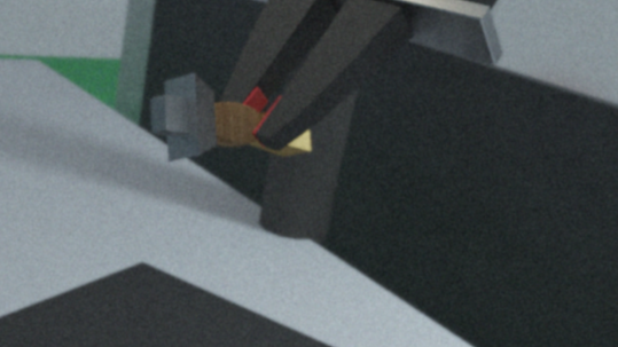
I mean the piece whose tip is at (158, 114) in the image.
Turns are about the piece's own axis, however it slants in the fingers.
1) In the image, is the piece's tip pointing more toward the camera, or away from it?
Toward

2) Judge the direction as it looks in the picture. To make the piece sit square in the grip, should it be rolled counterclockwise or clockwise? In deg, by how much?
27° clockwise

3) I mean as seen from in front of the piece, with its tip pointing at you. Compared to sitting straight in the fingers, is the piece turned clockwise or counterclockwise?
Counterclockwise
